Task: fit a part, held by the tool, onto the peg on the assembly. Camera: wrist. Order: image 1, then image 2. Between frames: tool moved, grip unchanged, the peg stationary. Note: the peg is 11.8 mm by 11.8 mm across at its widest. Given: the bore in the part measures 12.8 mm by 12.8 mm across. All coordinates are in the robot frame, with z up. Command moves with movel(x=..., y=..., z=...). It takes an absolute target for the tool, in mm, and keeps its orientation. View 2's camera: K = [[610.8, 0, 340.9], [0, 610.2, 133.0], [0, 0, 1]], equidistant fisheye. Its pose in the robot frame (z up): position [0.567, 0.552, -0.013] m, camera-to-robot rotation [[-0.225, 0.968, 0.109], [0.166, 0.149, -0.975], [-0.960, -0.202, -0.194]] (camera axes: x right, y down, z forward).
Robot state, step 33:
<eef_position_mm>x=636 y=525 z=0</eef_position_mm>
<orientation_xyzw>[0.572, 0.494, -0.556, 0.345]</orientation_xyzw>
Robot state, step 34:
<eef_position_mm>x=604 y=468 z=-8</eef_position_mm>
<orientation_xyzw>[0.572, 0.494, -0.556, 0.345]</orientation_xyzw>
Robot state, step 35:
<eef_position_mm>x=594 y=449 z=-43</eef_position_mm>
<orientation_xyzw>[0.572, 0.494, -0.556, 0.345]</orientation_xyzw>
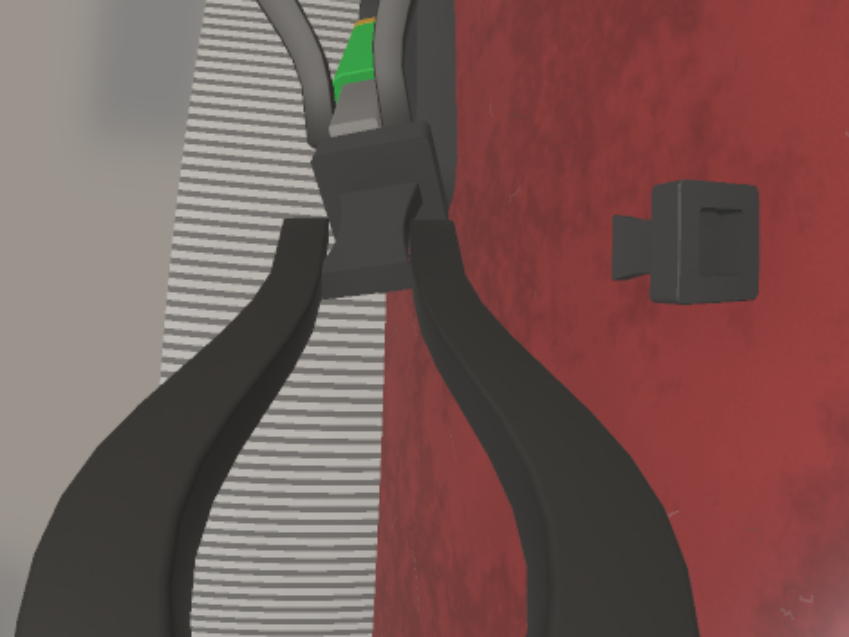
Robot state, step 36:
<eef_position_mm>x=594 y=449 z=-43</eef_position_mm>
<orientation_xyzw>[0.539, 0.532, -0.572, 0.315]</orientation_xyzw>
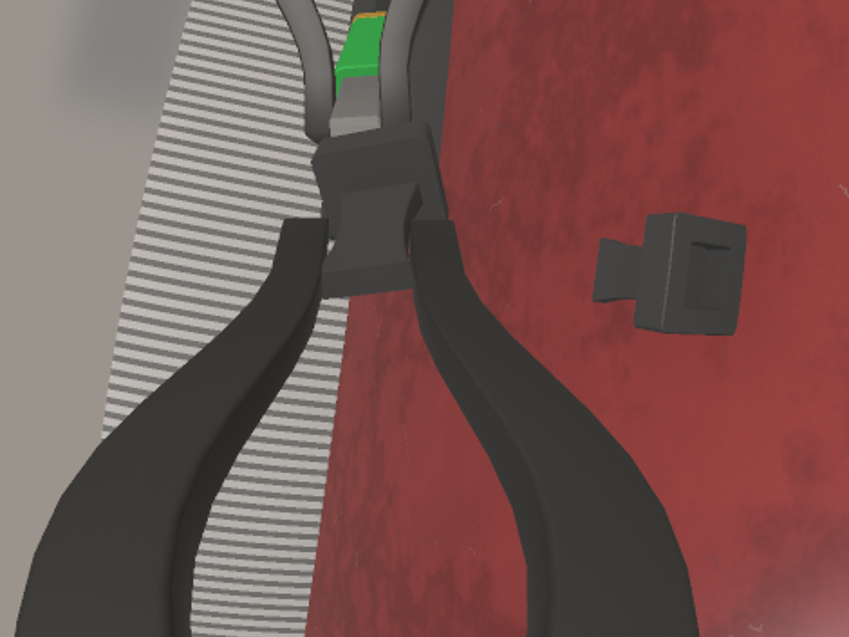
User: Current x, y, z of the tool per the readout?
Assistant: x=594 y=449 z=-43
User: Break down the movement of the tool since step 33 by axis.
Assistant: x=-42 y=-76 z=-43
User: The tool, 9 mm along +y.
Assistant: movel(x=594, y=458, z=-43)
